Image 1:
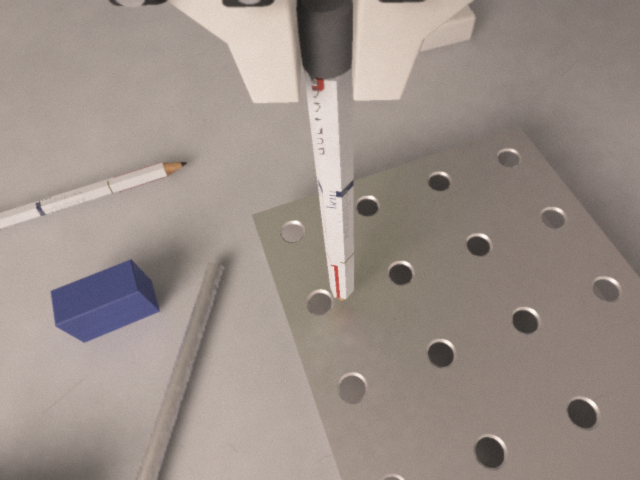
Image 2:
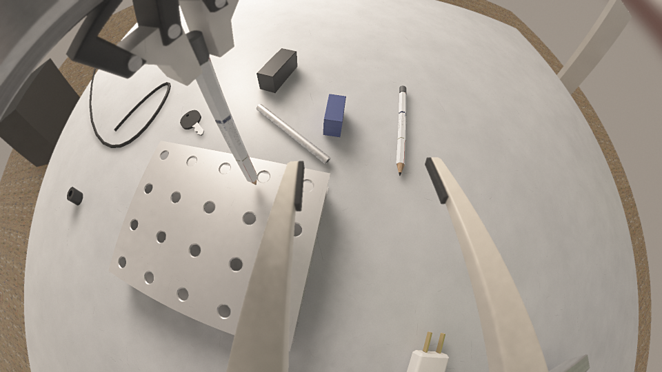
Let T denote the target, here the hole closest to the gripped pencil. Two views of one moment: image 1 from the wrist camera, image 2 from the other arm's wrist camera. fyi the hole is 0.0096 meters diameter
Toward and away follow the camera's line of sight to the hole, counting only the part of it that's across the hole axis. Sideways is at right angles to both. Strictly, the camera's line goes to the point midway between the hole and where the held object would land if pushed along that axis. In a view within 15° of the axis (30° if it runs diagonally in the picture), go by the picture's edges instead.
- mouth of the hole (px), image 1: (319, 302)
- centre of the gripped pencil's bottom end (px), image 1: (342, 300)
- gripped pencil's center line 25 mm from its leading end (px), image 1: (341, 273)
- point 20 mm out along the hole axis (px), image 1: (316, 282)
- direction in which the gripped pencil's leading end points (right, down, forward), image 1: [0.07, 0.49, 0.87]
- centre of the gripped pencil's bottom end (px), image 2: (255, 184)
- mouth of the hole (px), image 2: (263, 176)
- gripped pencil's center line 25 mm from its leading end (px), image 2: (247, 168)
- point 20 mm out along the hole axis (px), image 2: (258, 163)
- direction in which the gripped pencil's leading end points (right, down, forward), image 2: [-0.06, 0.42, 0.91]
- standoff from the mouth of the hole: 1.7 mm
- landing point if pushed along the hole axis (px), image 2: (256, 185)
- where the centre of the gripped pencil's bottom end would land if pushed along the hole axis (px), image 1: (342, 302)

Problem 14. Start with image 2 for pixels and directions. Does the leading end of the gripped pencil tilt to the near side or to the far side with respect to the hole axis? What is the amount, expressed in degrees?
0°

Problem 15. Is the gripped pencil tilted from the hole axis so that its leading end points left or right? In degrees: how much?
0°

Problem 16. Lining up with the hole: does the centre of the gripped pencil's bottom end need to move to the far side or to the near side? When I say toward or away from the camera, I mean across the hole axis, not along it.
far side

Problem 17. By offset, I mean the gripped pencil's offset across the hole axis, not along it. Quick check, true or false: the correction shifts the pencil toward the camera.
False
